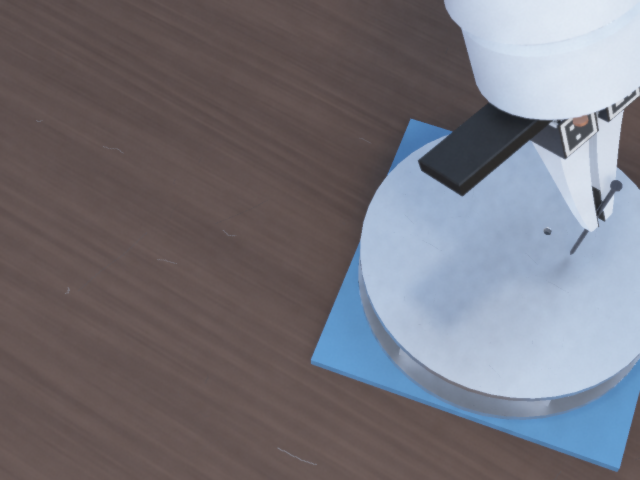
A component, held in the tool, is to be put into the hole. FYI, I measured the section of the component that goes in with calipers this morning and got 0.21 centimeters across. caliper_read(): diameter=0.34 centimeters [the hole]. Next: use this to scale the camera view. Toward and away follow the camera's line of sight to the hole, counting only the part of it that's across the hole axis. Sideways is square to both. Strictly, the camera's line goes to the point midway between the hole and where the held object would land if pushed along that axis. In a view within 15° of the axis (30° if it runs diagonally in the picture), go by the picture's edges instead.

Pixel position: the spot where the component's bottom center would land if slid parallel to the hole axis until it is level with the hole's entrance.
[569, 255]
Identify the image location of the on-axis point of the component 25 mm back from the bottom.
[588, 227]
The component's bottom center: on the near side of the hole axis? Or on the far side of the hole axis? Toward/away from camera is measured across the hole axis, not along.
near side
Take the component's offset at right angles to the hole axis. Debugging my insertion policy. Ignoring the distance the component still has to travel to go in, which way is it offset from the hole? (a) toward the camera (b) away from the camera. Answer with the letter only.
a
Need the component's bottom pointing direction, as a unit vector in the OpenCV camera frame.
[-0.10, 0.45, 0.89]
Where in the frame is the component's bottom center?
[570, 254]
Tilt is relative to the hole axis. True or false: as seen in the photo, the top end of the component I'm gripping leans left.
False
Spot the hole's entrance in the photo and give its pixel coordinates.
[547, 231]
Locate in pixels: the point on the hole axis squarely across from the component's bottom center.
[548, 230]
